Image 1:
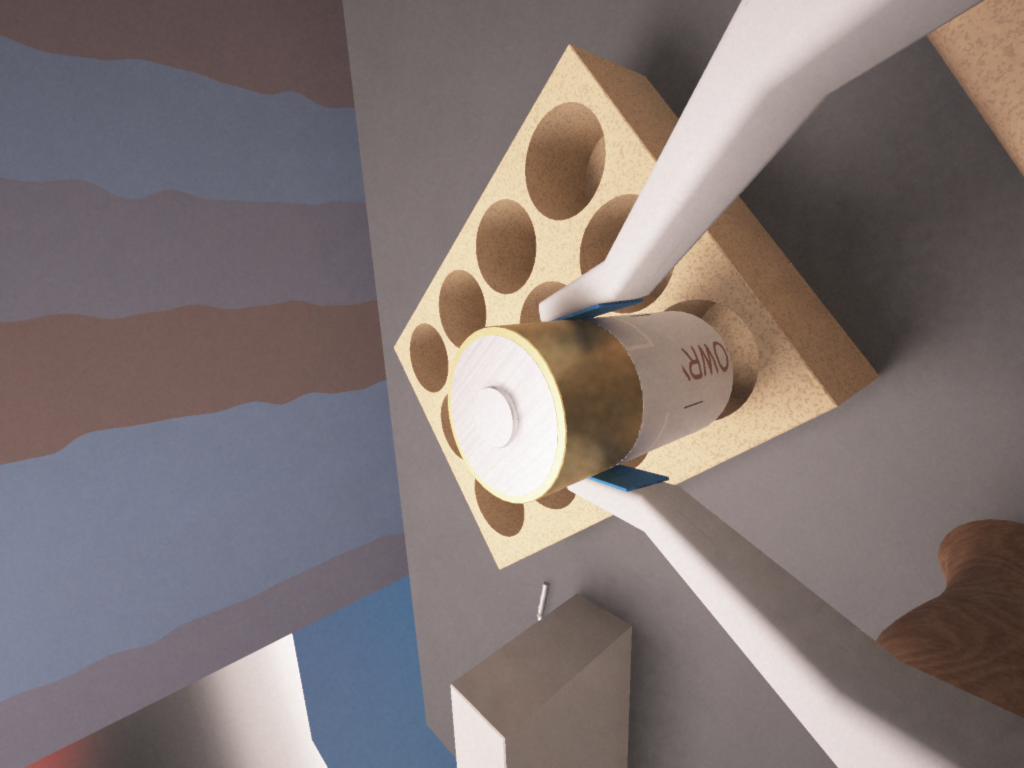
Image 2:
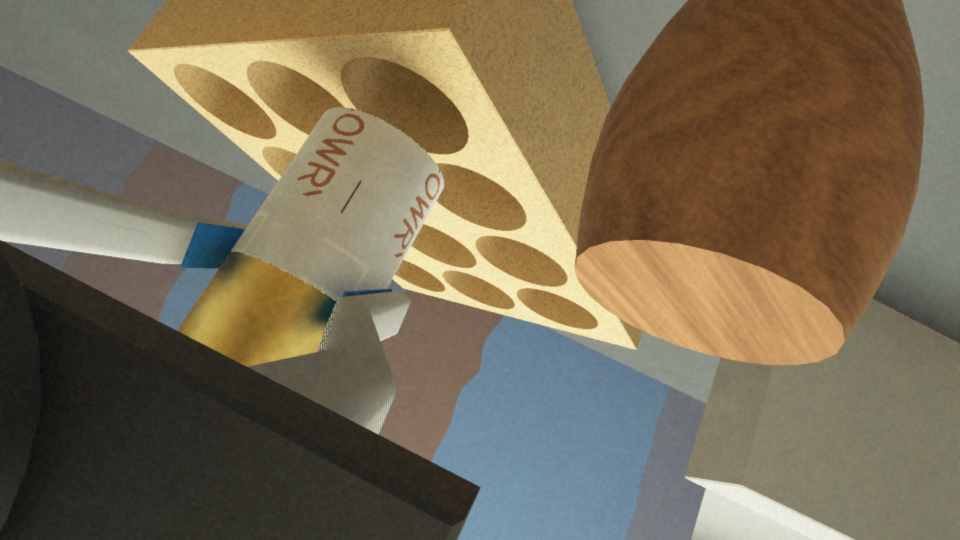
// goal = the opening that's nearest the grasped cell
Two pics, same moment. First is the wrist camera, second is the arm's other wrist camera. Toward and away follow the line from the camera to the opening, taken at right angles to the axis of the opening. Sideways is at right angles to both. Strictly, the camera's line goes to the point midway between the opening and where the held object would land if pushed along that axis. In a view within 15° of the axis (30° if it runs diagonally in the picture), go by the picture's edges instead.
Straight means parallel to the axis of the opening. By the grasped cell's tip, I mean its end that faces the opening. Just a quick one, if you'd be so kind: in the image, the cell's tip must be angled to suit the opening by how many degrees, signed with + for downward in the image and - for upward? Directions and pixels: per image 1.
-2.0°
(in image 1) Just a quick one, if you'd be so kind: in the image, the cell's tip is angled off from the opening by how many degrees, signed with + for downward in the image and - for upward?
+2.0°
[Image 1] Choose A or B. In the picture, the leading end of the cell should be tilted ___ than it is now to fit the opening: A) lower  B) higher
B
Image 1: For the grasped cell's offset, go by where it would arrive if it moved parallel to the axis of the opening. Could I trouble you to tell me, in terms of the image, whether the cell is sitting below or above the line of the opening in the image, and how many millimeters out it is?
Below, 1 mm
